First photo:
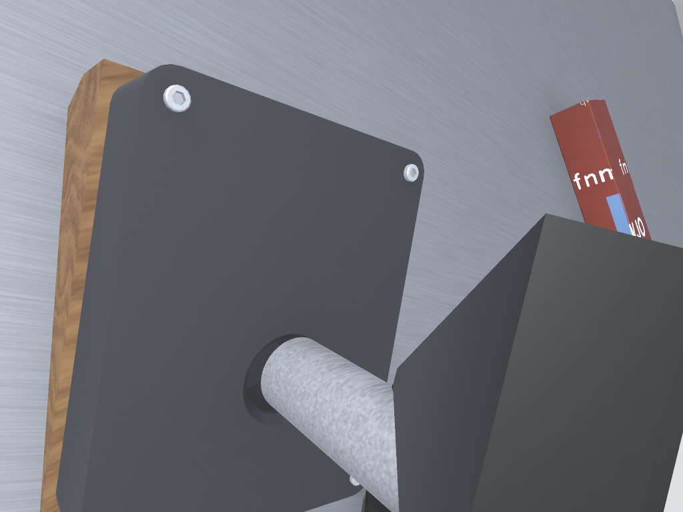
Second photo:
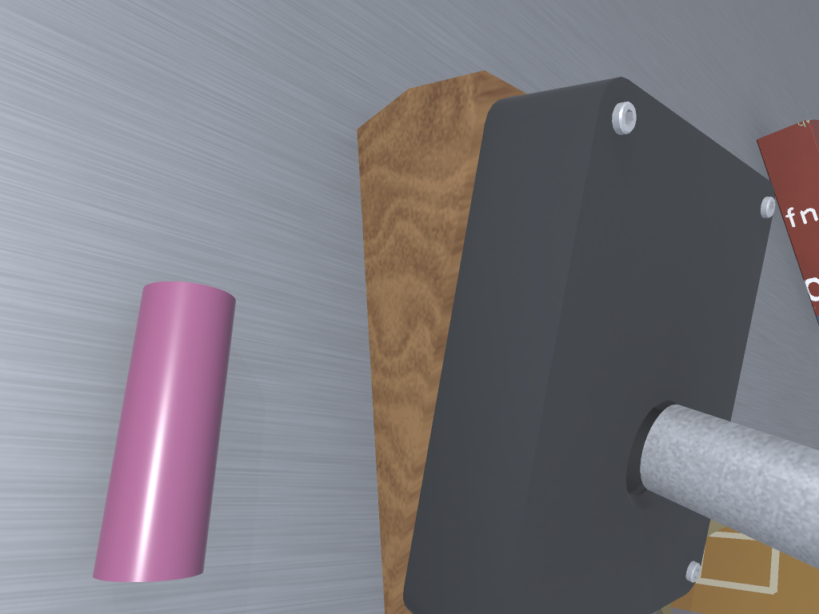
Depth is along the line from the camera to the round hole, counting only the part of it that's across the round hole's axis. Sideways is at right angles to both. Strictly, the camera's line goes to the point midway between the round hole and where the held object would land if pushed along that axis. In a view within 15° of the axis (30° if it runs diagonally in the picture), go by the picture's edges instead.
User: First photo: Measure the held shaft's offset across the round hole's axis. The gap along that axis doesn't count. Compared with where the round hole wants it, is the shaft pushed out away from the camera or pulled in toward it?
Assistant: Pushed out
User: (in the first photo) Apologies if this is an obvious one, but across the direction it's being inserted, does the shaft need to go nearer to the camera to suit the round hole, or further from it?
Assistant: nearer
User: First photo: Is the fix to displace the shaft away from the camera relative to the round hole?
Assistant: No
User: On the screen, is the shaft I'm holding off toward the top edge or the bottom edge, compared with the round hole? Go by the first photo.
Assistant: top
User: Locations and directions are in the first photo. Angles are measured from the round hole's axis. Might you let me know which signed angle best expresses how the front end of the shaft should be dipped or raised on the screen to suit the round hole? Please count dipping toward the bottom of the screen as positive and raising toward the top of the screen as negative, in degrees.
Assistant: +2.2°
